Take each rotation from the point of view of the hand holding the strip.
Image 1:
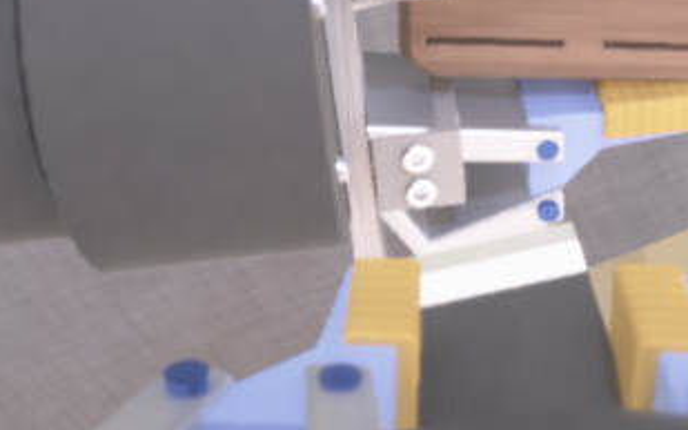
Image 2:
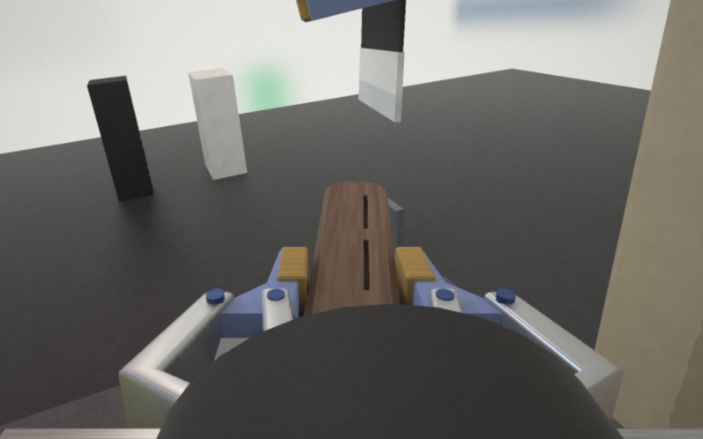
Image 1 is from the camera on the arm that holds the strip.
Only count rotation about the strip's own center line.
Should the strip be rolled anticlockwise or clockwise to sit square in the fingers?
Clockwise
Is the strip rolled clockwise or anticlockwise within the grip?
Anticlockwise
